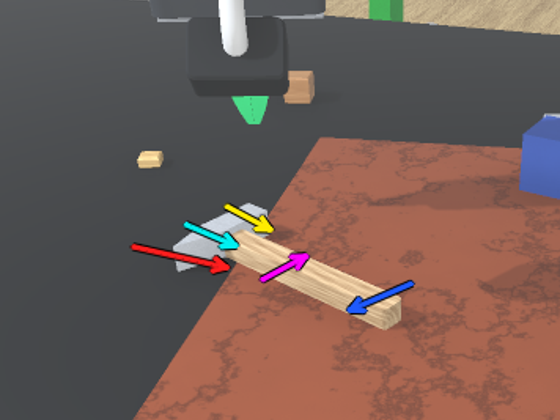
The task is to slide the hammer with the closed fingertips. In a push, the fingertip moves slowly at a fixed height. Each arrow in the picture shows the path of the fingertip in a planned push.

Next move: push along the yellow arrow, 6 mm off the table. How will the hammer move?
It slides, and turns clockwise by about 35° (seen from above).
